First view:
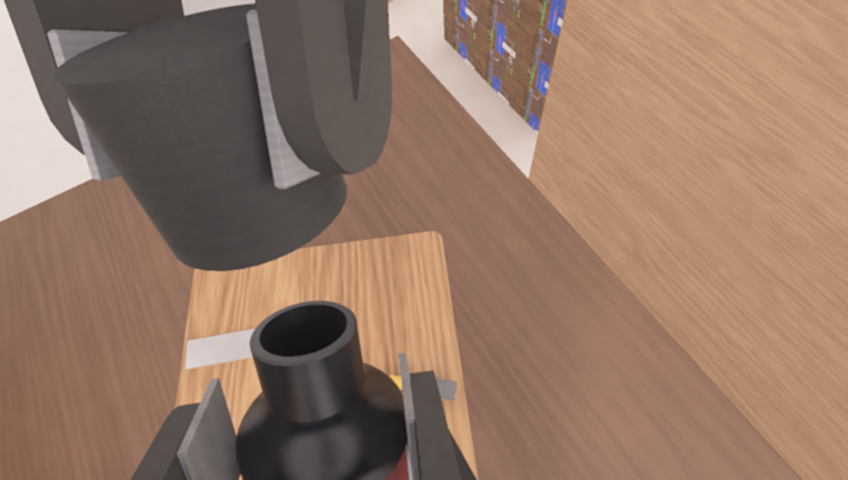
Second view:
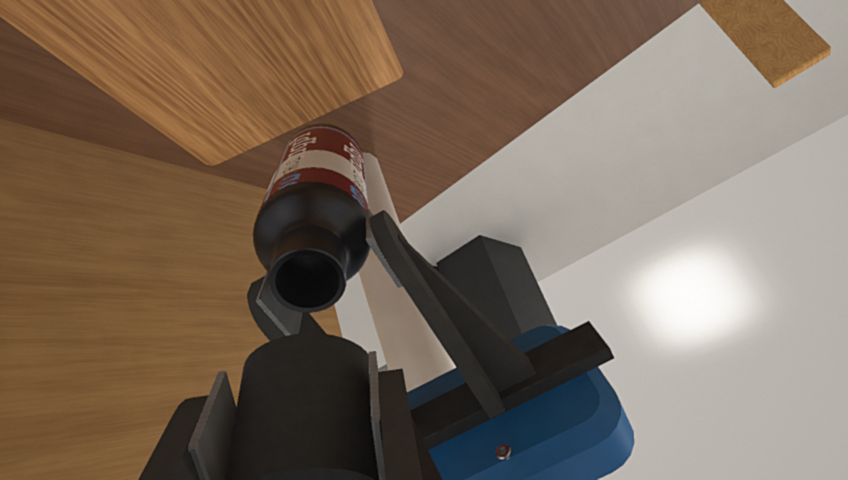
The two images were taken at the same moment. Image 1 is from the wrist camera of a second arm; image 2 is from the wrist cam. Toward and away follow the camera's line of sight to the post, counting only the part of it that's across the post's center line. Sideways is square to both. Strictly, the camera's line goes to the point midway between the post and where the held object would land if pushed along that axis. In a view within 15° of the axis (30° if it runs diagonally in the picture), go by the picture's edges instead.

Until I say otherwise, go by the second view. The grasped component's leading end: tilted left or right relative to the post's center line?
Left

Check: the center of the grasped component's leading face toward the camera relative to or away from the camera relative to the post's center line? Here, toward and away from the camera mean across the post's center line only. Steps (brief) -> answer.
The second view: leading end at (309, 369), post at (307, 282)
The first view: leading end at (261, 211), post at (304, 328)
Let g be the gap along the axis, d the offset away from the second view's camera, and s the offset to the right in the second view
s ≈ 2.5 mm
In the second view it looks 17.2 mm out along the axis: 0.54 g + 0.84 d - 0.02 s = 17.2
In the first view it looks 17.5 mm out along the axis: 0.83 g - 0.34 d - 0.44 s = 17.5
Solving: g = 24.4 mm, d = 4.9 mm
=> Away

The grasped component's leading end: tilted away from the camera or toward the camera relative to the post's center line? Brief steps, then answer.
If it were straight, the grasped component would be seen about 43° from end-on
It's seen about 58° from end-on
Its back end leans 58 - 43 = 15° away from the camera, so its leading end points toward the camera
=> Toward
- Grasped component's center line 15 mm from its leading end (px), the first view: (214, 113)
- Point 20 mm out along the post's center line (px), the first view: (281, 224)
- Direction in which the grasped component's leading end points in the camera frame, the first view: [0.16, 0.76, 0.63]
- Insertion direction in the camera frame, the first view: [0.07, 0.91, 0.42]
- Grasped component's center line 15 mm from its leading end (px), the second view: (306, 444)
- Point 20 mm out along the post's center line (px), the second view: (300, 335)
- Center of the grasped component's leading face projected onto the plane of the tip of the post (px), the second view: (316, 299)
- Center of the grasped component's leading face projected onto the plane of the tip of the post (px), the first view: (293, 348)
